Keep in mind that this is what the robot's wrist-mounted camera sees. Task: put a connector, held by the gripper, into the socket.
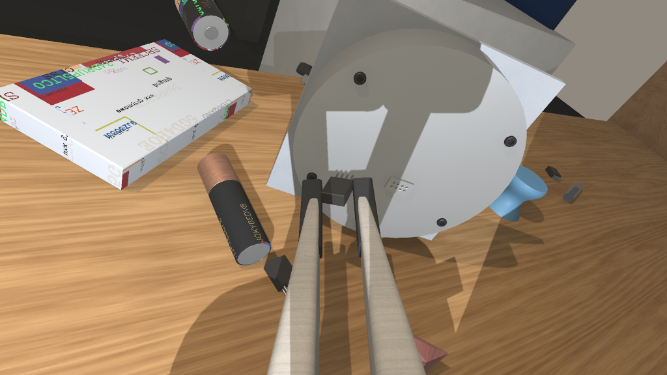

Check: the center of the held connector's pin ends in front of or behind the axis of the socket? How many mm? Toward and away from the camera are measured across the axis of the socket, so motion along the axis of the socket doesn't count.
in front, 15.6 mm
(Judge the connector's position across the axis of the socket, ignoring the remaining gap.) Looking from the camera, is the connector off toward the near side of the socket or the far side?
Near side
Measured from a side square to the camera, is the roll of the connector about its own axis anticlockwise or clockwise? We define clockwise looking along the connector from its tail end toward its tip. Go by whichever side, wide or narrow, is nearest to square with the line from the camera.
anticlockwise
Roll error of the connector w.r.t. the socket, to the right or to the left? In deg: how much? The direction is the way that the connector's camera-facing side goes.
left, 24.3°
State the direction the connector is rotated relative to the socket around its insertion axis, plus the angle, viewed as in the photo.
counterclockwise, 24.3°
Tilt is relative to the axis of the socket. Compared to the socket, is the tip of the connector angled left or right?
Right.
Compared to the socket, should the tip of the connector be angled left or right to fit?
Left.
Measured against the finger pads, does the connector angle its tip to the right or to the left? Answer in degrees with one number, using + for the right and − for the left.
18.5
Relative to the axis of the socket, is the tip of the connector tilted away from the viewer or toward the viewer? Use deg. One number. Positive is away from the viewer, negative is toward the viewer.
8.6
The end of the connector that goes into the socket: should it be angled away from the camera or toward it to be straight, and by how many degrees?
Toward the camera, 8.6°
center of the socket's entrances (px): (399, 187)
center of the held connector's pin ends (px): (345, 176)
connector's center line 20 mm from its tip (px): (333, 198)
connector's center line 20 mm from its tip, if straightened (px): (344, 203)
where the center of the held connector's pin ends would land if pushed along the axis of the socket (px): (345, 167)
